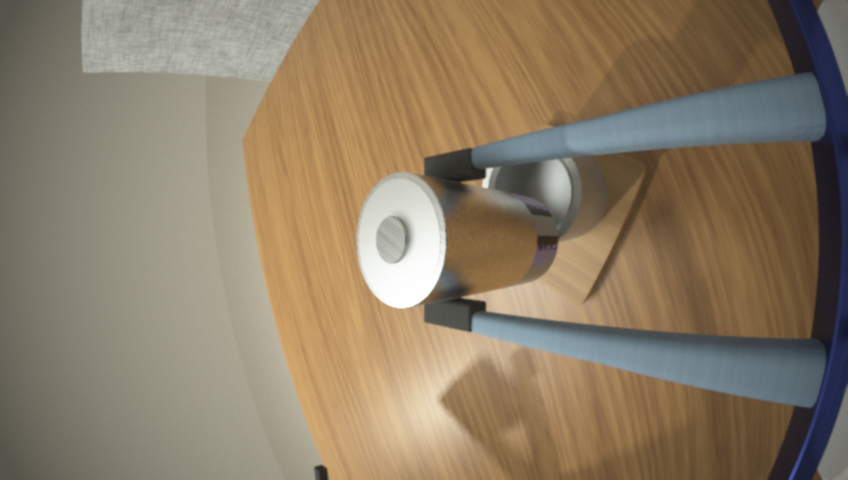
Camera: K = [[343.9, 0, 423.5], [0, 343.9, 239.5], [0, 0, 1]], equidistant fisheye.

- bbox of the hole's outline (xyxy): [491, 147, 569, 235]

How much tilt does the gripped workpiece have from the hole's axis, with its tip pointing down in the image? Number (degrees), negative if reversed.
5.2
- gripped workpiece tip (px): (518, 240)
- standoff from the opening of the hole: 9.1 mm
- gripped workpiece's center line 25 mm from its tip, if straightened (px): (480, 247)

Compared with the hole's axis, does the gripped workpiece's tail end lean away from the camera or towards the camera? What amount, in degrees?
0.3 deg towards

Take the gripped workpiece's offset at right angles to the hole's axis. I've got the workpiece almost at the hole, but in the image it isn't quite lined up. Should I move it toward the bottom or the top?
top
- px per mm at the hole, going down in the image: 2.5

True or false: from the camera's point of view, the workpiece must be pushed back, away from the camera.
False

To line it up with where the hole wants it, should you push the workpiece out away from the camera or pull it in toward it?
Pull in
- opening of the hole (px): (528, 191)
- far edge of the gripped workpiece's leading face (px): (483, 240)
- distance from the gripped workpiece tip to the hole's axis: 18.4 mm
